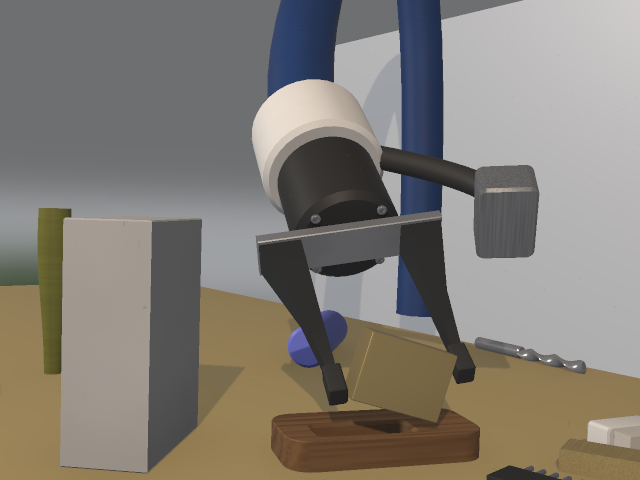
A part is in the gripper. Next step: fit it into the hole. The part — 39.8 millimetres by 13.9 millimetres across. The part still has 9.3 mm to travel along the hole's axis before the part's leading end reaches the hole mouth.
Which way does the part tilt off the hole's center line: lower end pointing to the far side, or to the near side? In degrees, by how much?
6° to the near side
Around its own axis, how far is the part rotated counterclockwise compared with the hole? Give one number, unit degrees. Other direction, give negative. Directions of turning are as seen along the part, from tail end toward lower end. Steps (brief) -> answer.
Across its lower end, its midline runs from (346, 396) to (430, 419)
Matched to the hole, that would run from (346, 396) to (430, 418)
So it's rolled about 1° clockwise
Final answer: -1
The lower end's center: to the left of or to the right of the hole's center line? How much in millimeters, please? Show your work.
Lower end at (389, 407), hole at (362, 427)
Gap along the axis ≈ 9.3 mm
Pushed straight in, it lands at (388, 429)
Its miss has a component of 25.7 px right
Scale that way ≈ 2.37 px/mm
Offset = 25.7 / 2.37 = 10.8 mm
Final answer: 10.8 mm right
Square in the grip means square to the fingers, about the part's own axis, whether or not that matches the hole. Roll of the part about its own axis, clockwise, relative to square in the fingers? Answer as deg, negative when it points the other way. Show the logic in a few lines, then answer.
Across its lower end, its midline runs from (346, 396) to (430, 419)
Square in the fingers, that would run from (345, 394) to (432, 420)
So it's rolled about 7° counterclockwise
Final answer: -7
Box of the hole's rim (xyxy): [309, 420, 417, 436]
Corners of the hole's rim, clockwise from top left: (309, 425), (402, 420), (417, 430), (320, 436)
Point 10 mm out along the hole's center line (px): (363, 404)
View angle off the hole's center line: 74°
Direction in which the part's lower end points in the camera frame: [-0.30, 0.95, -0.03]
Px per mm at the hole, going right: 2.4
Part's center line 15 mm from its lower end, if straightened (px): (390, 372)
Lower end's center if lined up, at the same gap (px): (363, 406)
